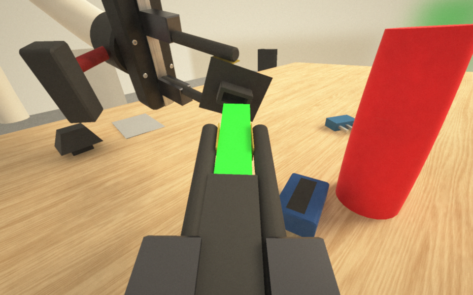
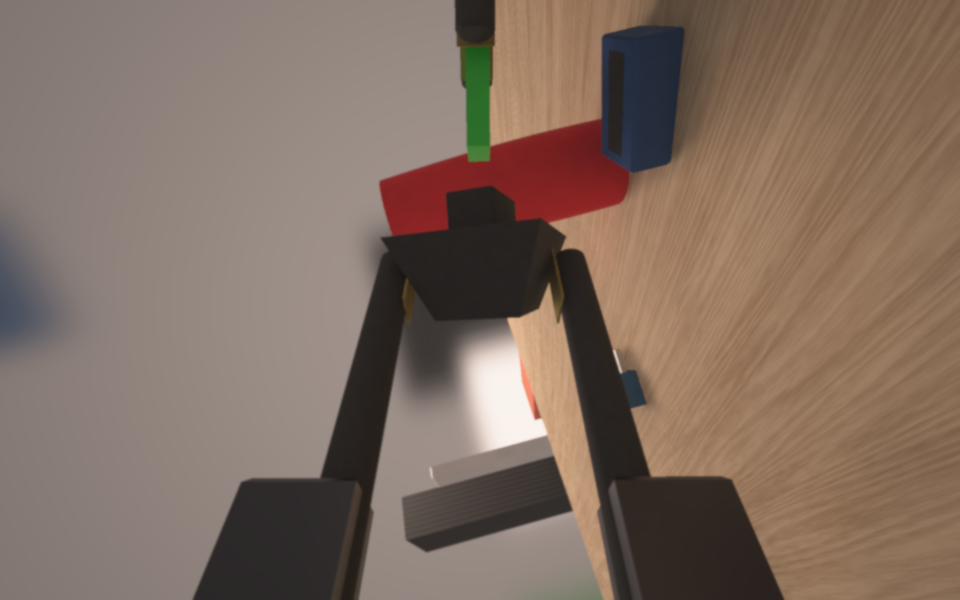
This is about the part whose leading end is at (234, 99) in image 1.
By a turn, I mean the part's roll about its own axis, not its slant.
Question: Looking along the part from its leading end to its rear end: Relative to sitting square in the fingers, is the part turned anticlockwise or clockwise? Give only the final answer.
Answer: Clockwise
